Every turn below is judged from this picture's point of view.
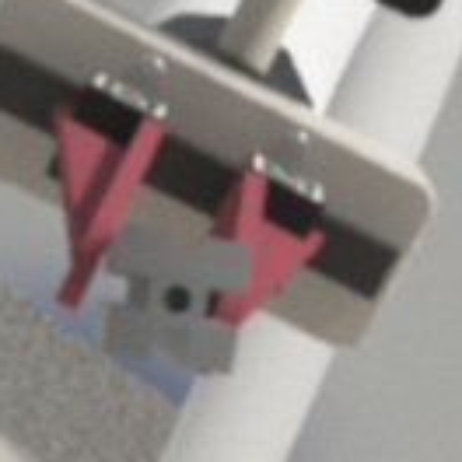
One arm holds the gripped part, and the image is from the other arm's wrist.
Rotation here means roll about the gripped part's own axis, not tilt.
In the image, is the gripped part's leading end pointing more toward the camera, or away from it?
Toward
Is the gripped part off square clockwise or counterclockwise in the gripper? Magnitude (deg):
Counterclockwise, 17°
